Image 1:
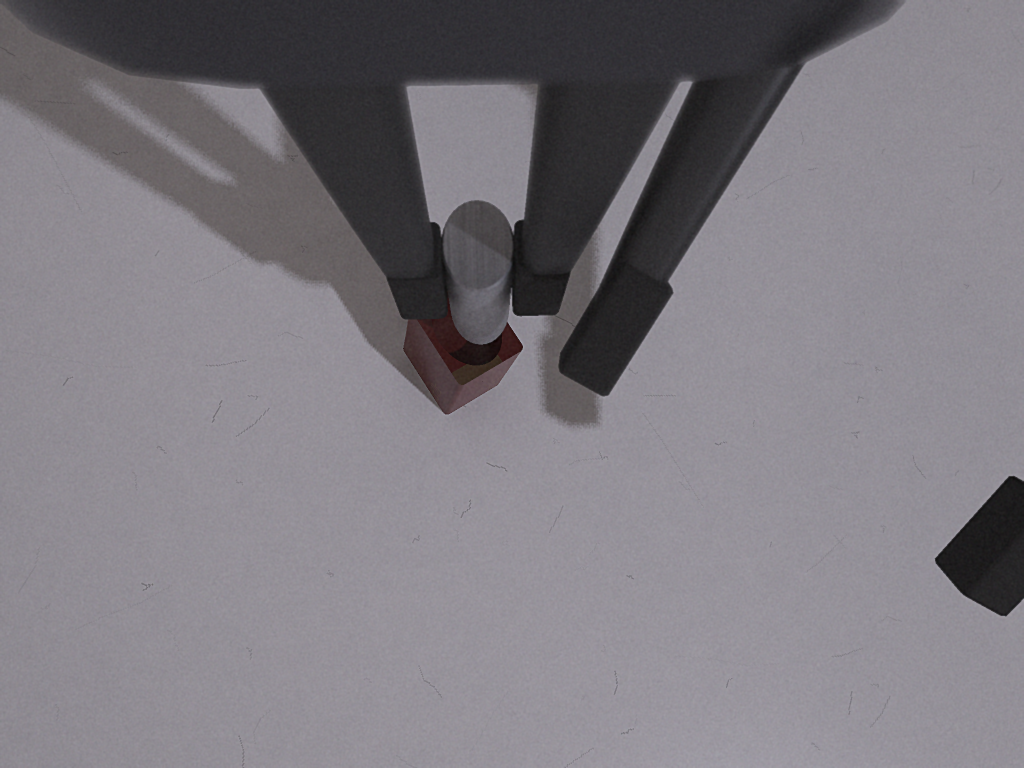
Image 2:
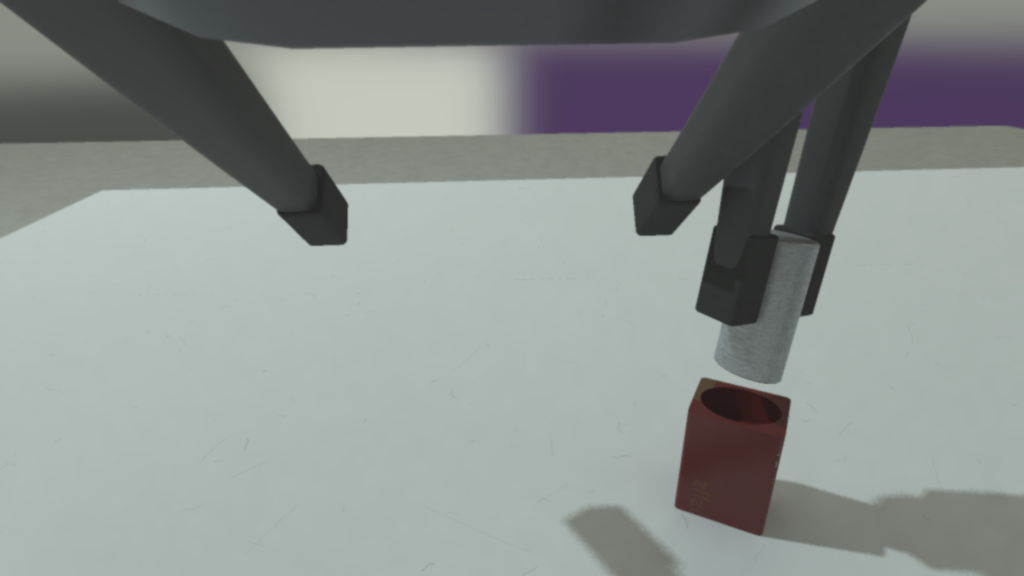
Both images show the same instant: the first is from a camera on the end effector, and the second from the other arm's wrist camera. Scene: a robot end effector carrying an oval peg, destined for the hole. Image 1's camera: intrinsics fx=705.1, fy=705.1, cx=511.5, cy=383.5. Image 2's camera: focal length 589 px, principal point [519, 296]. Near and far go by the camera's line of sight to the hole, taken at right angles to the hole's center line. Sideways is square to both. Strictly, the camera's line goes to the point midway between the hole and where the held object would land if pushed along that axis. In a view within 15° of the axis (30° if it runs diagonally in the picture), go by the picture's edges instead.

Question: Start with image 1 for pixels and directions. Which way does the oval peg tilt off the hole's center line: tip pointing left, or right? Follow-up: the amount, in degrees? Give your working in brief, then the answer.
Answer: Tip at [480, 307]
30 mm back along its center line: [478, 253]
If it were straight, that would be at [505, 247]
The difference has a component of 23.1 px left
At about 5.51 px/mm, that's 23.1 / 5.51 = 4.2 mm
Its top leans asin(4.2 / 30) = 8° that way, so its tip points right
Answer: 8° right

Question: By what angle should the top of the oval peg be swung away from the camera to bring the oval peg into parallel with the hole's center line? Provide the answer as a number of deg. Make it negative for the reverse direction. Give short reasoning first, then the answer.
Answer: Tip at [480, 307]
30 mm back along its center line: [478, 253]
If it were straight, that would be at [505, 247]
The difference has a component of 14.4 px closer to the camera
At about 4.92 px/mm, that's 14.4 / 4.92 = 2.9 mm
Its top leans asin(2.9 / 30) = 6° that way, so its tip points farther from the camera
Answer: 6

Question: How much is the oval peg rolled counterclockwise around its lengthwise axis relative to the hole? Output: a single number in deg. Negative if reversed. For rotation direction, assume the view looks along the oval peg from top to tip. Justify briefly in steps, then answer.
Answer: Across its tip, its midline runs from [451, 308] to [508, 306]
Matched to the hole, that would run from [455, 322] to [504, 292]
So it's rolled about 31° clockwise
Answer: -31

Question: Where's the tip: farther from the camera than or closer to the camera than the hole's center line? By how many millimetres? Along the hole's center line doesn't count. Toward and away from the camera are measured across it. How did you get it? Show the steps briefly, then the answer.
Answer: Image 1: tip at [480, 307], hole at [467, 327]
Image 2: tip at [746, 368], hole at [740, 404]
Let g be the gap along the axis, d the offset away from image 1's camera, and s the offset to the right in image 1
s ≈ 0.9 mm
In image 1 it looks 5.3 mm out along the axis: 0.36 g + 0.93 d - 0.01 s = 5.3
In image 2 it looks 8.9 mm out along the axis: 0.84 g - 0.45 d - 0.3 s = 8.9
Solving: g = 11.6 mm, d = 1.2 mm
Answer: 1.2 mm farther

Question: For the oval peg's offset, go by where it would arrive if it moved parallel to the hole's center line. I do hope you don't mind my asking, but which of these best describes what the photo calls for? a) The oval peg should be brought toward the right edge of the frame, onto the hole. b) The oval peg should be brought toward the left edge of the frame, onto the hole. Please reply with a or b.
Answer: b

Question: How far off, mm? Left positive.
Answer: -0.9 mm

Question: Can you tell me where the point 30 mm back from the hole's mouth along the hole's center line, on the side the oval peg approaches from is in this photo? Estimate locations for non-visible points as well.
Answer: [487, 276]

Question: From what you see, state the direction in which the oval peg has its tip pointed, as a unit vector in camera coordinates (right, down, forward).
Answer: [-0.03, 0.22, 0.97]

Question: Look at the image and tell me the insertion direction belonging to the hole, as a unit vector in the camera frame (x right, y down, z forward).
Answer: [-0.20, 0.26, 0.95]

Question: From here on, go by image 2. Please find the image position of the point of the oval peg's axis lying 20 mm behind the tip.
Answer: [766, 292]

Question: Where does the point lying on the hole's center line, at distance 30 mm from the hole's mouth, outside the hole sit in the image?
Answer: [760, 299]

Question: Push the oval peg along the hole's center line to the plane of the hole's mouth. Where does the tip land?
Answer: [738, 407]

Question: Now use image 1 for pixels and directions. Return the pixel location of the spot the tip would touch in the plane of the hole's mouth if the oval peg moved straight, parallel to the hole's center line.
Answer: [472, 324]

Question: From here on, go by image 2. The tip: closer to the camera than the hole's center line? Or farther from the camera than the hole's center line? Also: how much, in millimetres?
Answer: 1.5 mm closer

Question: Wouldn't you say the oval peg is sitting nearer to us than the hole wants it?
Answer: Yes
